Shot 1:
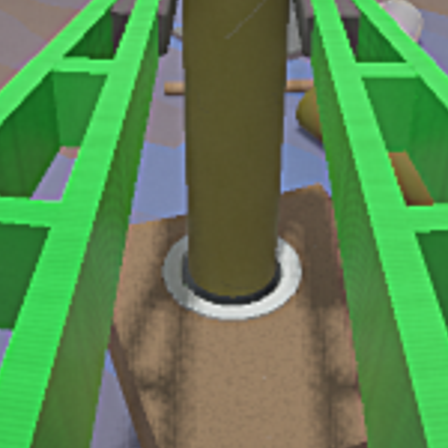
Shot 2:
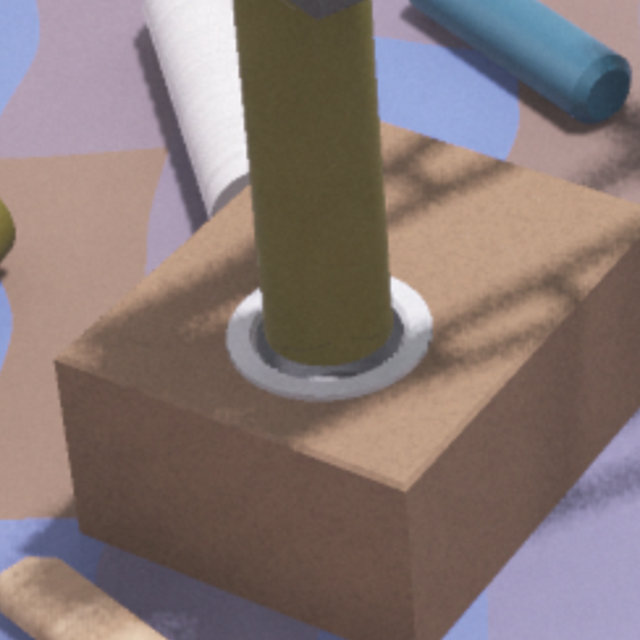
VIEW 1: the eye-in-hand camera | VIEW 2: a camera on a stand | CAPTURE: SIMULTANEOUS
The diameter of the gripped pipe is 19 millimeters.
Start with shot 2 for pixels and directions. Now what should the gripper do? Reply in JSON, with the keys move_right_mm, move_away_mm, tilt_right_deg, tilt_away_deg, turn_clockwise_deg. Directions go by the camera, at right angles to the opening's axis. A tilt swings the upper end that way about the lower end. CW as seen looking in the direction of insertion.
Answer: {"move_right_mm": 0.0, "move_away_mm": 0.0, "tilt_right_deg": 0, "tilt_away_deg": 0, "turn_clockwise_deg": 0}

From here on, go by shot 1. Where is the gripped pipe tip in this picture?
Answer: (232, 265)

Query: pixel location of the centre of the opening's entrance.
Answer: (232, 268)

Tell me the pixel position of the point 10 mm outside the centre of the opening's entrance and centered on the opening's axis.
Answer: (232, 236)

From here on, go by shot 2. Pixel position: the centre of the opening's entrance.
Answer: (329, 329)

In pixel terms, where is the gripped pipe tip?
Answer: (329, 325)

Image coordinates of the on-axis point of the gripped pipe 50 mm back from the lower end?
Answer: (305, 44)

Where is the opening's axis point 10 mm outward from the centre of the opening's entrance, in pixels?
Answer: (324, 276)

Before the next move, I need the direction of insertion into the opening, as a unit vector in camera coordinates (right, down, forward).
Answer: [-0.01, 0.82, 0.57]

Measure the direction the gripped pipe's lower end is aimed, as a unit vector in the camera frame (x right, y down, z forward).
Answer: [-0.01, 0.82, 0.57]

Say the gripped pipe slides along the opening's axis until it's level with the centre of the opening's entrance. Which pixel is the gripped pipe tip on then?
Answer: (329, 329)

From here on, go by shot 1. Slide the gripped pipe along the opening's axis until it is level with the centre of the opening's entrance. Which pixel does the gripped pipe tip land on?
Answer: (232, 268)

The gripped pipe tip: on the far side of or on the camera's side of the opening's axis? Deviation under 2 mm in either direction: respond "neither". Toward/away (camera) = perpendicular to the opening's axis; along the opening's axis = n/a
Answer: neither

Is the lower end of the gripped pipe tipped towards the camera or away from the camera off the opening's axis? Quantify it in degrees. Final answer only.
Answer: 0°
